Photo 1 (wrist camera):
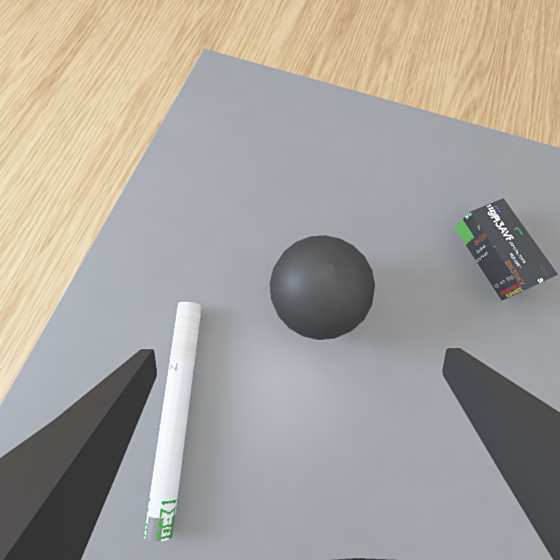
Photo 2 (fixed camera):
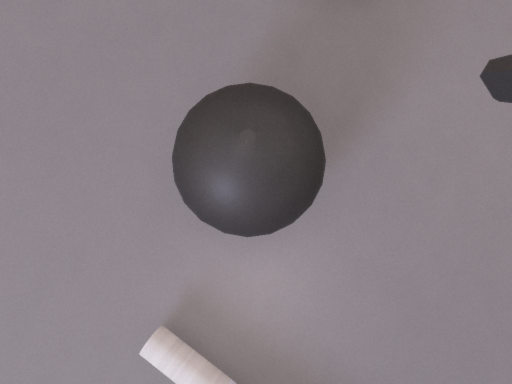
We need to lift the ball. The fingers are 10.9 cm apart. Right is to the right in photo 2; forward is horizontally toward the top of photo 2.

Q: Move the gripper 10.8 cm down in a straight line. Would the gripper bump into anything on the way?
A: No
